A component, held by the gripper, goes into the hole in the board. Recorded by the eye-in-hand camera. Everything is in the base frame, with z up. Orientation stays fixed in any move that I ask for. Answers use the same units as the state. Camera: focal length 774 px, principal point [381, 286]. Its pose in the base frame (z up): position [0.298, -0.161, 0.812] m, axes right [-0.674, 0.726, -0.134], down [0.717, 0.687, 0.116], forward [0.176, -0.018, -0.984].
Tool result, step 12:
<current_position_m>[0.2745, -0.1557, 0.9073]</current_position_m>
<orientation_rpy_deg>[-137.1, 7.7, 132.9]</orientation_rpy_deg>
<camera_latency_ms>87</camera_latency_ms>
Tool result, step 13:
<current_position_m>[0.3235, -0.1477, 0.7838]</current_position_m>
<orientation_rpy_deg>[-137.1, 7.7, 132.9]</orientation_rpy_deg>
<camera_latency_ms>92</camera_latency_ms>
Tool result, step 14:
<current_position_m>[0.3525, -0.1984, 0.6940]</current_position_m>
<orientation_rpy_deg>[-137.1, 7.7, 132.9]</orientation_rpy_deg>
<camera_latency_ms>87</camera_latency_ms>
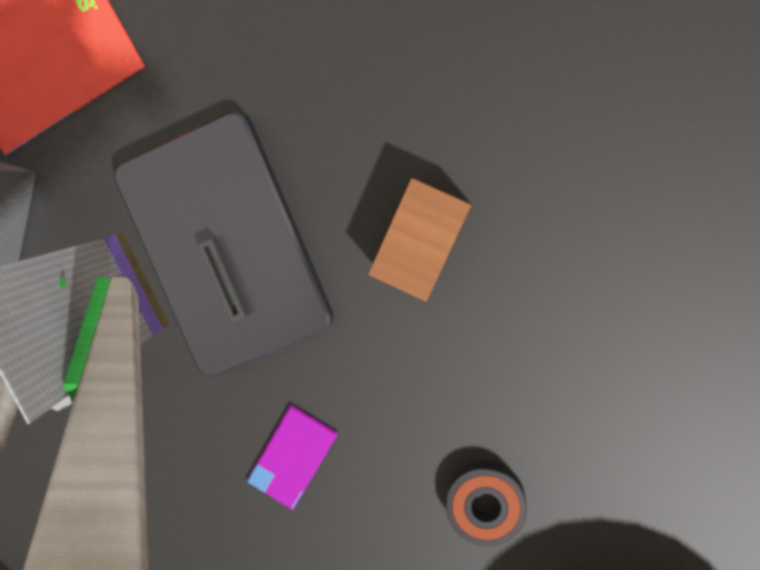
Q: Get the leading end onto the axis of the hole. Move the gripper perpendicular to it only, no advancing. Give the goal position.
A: [0.3641, -0.1994, 0.6940]
